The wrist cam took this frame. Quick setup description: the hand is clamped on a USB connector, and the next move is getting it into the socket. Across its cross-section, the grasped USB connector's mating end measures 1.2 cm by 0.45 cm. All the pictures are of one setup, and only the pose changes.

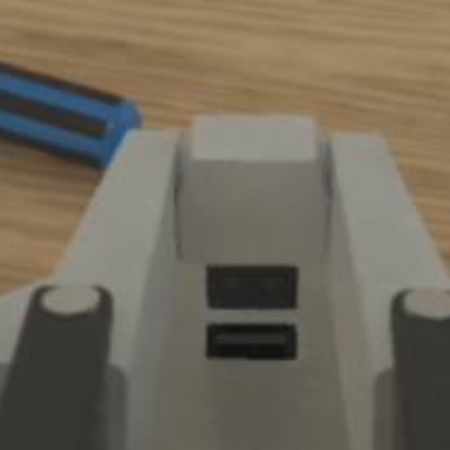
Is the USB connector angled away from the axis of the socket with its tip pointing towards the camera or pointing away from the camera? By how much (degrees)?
0.0°
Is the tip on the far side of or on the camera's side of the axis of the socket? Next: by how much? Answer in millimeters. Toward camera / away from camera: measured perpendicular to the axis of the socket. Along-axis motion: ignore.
0 mm
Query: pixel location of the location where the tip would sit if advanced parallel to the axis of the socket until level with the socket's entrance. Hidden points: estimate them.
(251, 341)

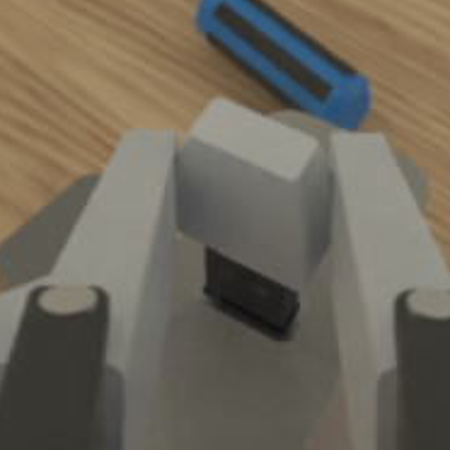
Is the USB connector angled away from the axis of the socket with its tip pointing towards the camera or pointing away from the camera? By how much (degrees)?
0.0°
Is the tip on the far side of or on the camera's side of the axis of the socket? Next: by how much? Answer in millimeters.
0 mm
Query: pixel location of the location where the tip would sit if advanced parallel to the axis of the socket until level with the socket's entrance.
(251, 297)

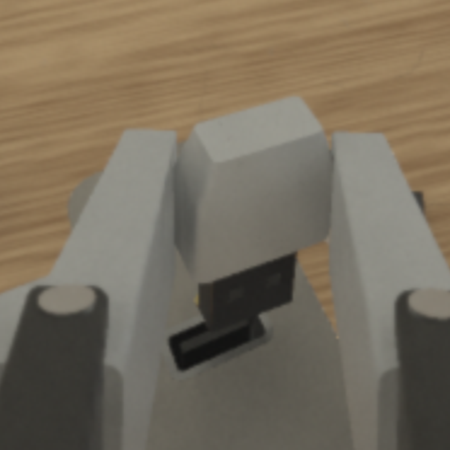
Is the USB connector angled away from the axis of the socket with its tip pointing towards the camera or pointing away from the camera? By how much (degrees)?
towards, 7.1°
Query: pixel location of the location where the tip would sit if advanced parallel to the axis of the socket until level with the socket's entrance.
(246, 333)
